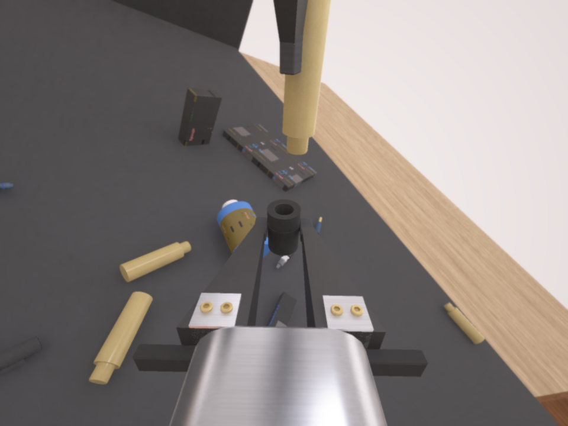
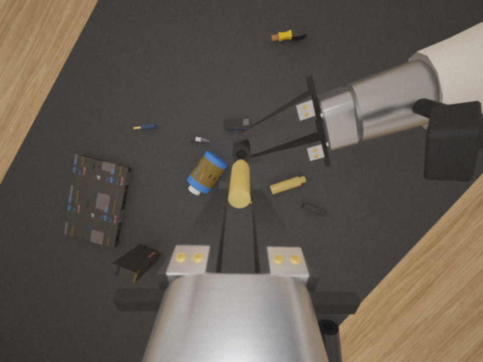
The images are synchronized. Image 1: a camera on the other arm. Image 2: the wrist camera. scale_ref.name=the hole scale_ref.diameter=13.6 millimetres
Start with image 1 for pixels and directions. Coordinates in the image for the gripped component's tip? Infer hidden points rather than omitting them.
(296, 150)
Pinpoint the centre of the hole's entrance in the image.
(284, 208)
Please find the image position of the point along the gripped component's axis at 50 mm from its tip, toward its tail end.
(305, 45)
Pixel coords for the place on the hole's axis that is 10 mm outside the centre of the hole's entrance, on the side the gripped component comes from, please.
(284, 196)
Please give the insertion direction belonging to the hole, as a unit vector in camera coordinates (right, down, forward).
[-0.02, 0.78, 0.63]
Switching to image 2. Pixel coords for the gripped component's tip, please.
(240, 164)
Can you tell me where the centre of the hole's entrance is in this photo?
(241, 154)
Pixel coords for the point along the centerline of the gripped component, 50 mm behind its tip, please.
(239, 188)
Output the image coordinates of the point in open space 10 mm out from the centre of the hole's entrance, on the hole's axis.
(241, 157)
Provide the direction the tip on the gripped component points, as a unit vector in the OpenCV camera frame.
[0.01, -0.50, 0.87]
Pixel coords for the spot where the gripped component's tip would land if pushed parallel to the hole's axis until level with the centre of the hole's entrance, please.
(241, 149)
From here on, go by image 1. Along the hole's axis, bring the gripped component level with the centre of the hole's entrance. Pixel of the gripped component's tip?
(293, 211)
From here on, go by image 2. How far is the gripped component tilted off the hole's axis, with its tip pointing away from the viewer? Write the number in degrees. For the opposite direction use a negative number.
1.4
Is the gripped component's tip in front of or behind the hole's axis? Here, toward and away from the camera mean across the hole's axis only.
In front
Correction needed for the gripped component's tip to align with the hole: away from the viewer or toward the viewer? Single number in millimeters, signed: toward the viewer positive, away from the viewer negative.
-7
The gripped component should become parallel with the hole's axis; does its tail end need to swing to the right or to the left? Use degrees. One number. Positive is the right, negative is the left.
0.7
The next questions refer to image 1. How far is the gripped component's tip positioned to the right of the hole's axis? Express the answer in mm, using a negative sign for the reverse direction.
7
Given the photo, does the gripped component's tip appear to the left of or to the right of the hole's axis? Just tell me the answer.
Right
